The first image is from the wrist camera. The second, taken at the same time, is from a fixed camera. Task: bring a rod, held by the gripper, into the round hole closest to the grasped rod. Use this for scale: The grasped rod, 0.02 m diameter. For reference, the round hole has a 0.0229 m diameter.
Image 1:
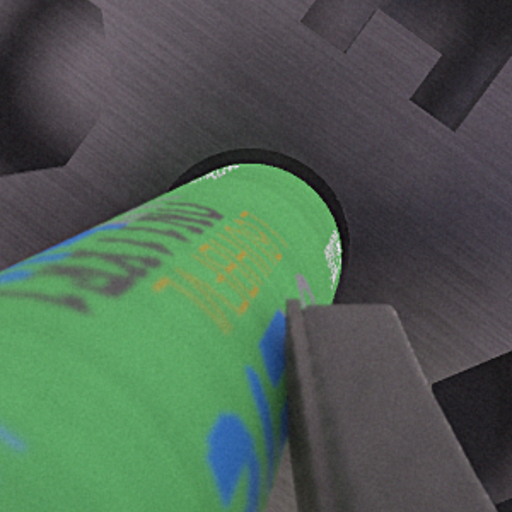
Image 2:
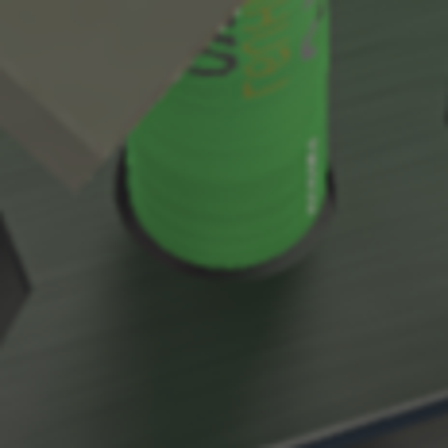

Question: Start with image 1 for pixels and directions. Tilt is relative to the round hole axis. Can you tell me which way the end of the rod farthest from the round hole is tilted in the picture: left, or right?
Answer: Left
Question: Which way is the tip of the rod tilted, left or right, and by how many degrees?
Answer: Right, 8 degrees
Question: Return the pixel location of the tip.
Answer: (250, 253)
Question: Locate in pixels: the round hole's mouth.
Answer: (250, 250)
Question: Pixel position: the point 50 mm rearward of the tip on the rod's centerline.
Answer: (130, 390)
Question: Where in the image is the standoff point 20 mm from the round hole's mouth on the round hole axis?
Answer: (247, 286)
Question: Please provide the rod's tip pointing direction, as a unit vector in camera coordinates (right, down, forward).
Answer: [0.21, 0.00, 0.98]
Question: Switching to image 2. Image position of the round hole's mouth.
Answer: (224, 188)
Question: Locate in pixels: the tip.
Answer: (227, 179)
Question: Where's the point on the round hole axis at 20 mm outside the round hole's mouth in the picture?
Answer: (237, 68)
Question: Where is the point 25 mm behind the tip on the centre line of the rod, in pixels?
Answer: (224, 50)
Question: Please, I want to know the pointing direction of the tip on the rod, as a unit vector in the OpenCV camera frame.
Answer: [-0.01, 0.65, 0.76]
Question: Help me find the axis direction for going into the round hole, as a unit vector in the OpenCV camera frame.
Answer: [-0.08, 0.73, 0.68]
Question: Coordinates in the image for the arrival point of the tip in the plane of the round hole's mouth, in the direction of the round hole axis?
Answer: (226, 188)
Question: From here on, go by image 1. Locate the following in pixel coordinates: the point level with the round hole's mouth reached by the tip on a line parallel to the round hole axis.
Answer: (251, 251)
